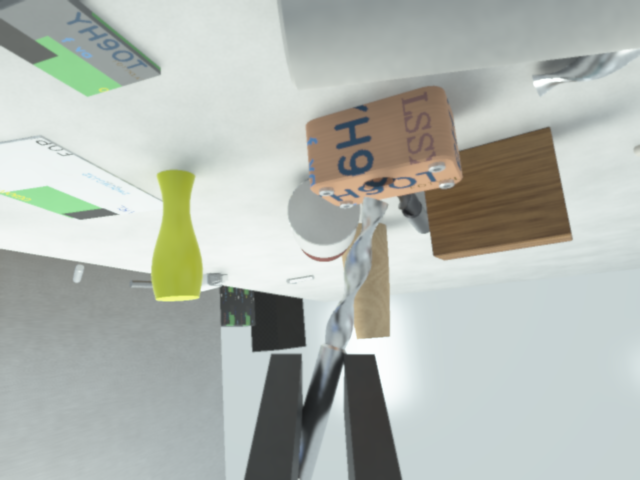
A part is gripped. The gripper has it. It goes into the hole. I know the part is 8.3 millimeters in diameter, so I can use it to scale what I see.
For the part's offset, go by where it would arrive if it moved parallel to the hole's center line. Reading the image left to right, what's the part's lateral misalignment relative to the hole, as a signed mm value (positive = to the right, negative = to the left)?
-1.9 mm

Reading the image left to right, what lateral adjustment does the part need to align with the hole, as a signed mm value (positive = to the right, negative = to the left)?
+1.9 mm

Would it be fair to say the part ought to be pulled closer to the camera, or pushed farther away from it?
pushed

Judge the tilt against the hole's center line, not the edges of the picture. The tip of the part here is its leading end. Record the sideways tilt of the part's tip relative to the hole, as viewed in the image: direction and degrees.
Right, 21°
